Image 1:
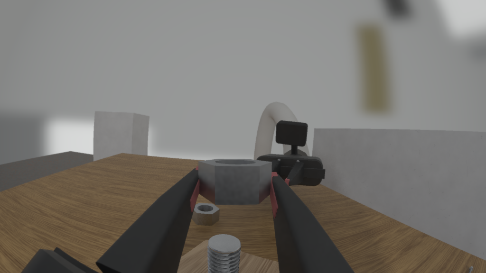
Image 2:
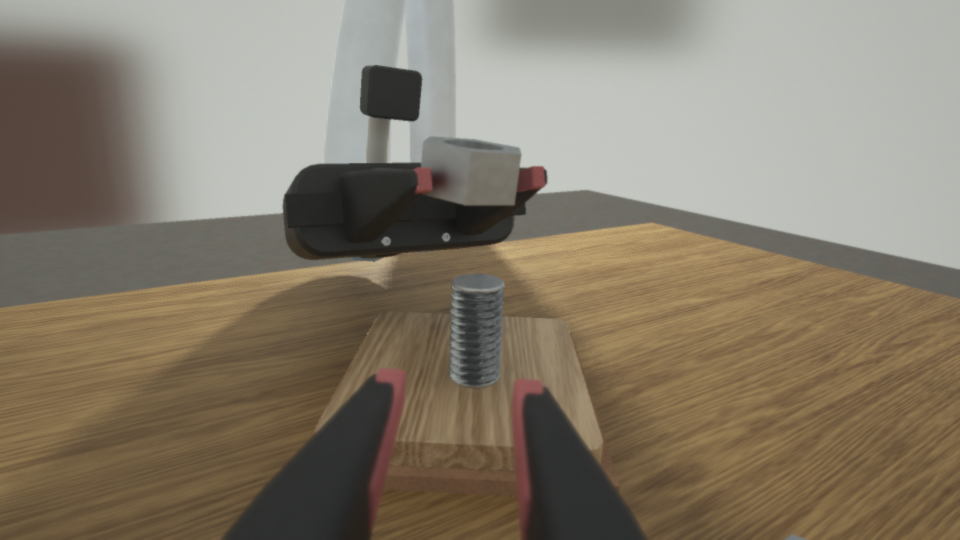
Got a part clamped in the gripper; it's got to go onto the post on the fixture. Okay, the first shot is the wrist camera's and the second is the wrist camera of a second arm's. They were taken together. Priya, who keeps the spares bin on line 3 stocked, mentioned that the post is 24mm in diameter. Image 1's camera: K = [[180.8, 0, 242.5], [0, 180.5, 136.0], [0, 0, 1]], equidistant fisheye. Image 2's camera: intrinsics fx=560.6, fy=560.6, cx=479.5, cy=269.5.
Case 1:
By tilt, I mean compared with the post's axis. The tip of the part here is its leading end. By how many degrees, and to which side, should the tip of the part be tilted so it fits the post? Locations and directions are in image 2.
4.7° to the right

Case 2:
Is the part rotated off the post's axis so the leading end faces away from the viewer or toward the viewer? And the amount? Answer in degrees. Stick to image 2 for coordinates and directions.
2.0 deg away

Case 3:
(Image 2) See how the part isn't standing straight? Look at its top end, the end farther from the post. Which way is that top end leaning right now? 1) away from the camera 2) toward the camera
2

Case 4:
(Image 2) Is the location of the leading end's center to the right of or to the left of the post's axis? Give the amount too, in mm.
5 mm left

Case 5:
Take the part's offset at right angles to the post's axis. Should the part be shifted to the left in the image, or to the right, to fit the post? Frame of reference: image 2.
It should be shifted to the right.
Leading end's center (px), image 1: (235, 194)
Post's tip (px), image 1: (224, 242)
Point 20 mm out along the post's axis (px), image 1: (225, 218)
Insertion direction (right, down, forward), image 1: [-0.08, 1.00, 0.03]
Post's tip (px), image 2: (477, 281)
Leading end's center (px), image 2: (467, 194)
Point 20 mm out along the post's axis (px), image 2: (479, 236)
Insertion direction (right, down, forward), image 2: [-0.04, 0.96, 0.29]
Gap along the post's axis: 38 mm
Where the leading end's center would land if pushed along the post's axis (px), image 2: (465, 280)
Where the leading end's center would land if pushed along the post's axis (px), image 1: (231, 244)

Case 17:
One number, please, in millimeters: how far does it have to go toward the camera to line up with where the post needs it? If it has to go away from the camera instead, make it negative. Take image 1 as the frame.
-2 mm

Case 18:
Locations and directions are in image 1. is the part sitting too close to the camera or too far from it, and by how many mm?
too close to the camera, 2 mm

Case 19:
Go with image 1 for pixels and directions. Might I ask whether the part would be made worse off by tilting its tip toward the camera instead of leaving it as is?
Yes

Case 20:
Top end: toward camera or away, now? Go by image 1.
away
